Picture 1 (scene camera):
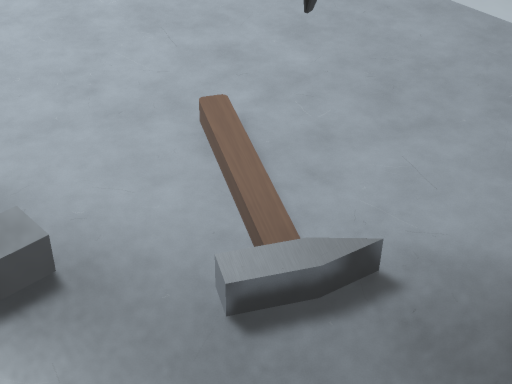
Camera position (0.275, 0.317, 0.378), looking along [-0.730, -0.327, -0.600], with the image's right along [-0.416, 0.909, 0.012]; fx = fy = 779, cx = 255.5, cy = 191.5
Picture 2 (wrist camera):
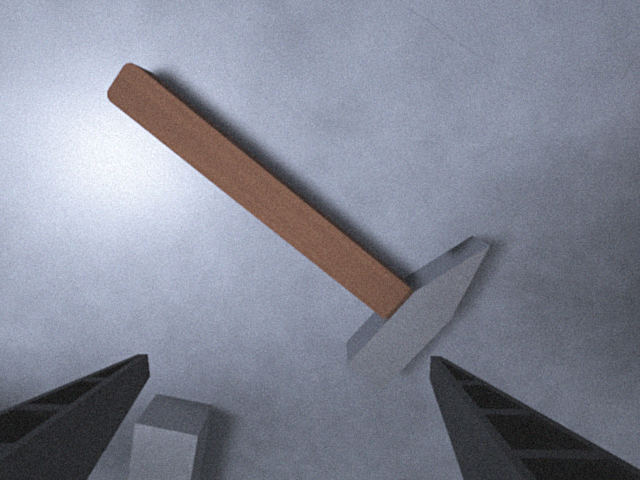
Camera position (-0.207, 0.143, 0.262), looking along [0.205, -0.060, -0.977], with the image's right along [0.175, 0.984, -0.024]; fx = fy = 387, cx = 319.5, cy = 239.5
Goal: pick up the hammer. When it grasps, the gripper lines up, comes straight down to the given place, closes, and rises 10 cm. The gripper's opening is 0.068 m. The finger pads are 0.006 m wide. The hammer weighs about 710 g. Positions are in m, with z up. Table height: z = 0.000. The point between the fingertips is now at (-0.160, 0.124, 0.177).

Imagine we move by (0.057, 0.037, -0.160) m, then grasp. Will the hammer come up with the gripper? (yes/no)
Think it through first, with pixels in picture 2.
Open fingertips: (333, 307) and (435, 307)
Their height above the table: 0.017 m
Way in: a finger hits the hammer at (442, 319).
Answer: no
